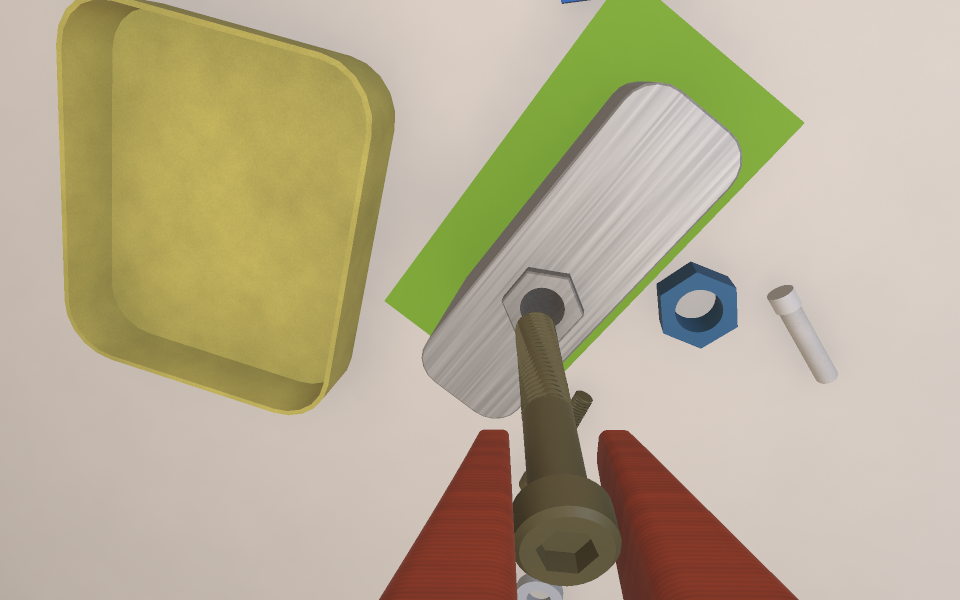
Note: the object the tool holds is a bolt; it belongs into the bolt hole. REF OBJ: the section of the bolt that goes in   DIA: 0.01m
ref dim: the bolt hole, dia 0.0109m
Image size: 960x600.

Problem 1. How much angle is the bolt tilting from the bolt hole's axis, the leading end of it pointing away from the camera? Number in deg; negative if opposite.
-3
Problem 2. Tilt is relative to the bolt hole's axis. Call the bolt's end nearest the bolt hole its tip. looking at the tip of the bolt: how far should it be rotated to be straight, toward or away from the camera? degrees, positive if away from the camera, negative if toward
+3°
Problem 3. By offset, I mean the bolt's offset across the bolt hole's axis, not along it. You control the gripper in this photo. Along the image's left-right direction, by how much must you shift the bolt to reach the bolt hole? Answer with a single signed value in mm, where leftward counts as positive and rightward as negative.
-0.7 mm
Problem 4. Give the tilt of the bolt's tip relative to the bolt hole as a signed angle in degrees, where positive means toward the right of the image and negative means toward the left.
-9°
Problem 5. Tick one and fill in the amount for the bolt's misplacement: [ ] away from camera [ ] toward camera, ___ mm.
Away from camera, 4.7 mm
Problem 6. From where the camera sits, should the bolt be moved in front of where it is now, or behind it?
in front
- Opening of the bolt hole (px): (542, 308)
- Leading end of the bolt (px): (535, 328)
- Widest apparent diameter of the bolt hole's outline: 45 px
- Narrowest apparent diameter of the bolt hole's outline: 41 px
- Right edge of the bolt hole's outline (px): (564, 313)
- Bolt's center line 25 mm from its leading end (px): (543, 386)
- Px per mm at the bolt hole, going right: 4.1
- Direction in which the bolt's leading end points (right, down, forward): [0.02, -0.43, 0.90]
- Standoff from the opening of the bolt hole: 2.1 mm
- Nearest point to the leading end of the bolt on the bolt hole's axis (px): (541, 312)
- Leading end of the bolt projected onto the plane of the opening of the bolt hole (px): (535, 325)
